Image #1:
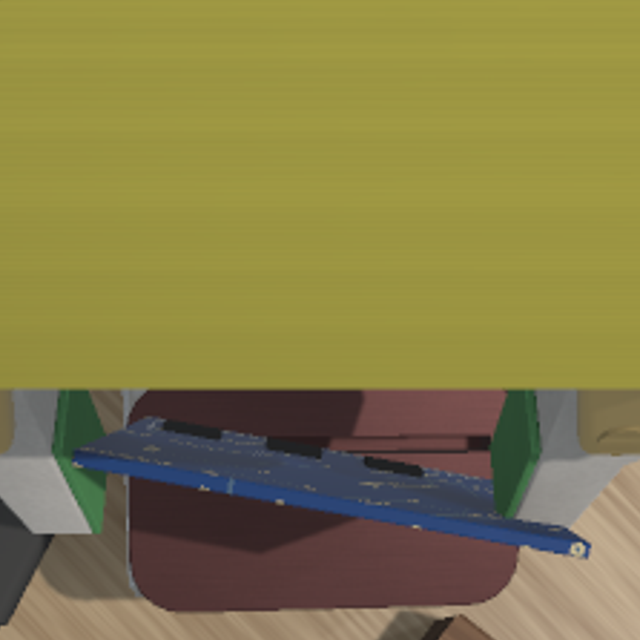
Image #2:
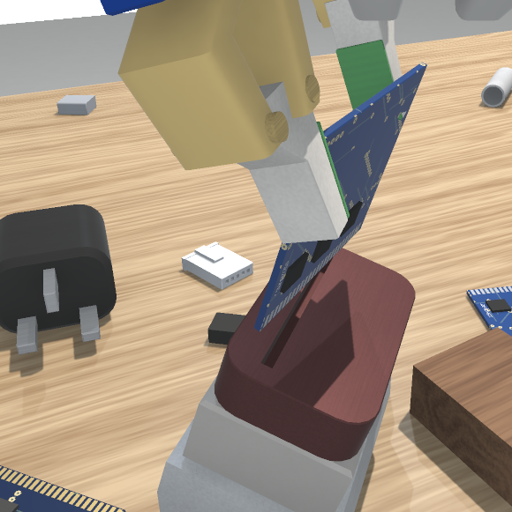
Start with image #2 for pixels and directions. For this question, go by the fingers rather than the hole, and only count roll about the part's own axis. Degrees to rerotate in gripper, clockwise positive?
-11°
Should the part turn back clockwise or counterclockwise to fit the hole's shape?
counterclockwise
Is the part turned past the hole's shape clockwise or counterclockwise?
clockwise
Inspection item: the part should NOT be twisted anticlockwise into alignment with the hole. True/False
False
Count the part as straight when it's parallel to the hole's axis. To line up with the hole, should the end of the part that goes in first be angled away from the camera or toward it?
toward
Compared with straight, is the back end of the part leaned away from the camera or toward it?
Toward the camera
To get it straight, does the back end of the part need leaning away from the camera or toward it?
Away from the camera
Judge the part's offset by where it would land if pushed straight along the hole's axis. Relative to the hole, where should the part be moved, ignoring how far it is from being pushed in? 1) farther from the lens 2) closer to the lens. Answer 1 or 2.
1
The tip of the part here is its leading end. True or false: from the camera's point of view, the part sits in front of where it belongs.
True
